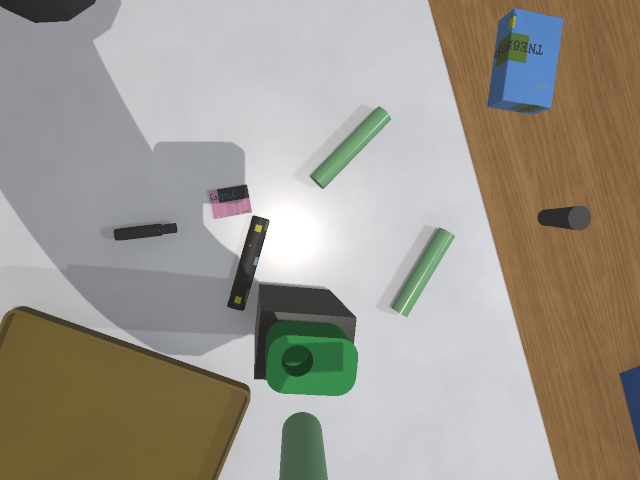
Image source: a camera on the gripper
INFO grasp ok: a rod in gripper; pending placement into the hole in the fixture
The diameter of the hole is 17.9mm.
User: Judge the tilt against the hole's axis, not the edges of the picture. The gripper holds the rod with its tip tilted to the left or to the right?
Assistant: The tip is tilted to the right.
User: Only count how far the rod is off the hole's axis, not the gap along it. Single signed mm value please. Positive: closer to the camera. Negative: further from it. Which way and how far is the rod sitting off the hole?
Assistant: -3
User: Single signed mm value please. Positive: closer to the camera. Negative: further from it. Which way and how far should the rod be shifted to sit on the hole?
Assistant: 3
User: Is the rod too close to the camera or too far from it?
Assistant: Too far
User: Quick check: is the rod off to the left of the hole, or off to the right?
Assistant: It's off to the left.
